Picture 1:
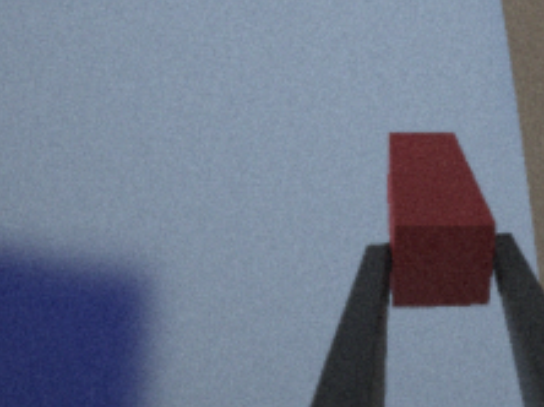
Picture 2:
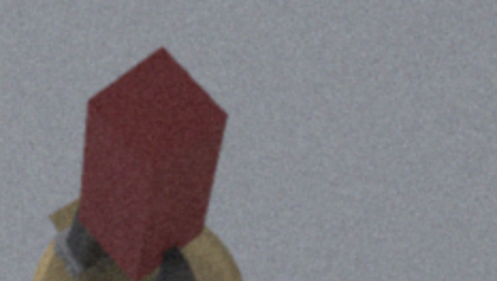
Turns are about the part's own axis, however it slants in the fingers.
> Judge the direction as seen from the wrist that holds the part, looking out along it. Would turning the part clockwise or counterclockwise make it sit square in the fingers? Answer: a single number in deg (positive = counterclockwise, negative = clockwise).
+7
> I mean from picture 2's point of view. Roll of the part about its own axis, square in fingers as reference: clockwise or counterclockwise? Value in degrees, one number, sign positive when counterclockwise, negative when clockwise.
+7
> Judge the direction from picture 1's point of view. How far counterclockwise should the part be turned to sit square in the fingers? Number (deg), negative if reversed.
+7
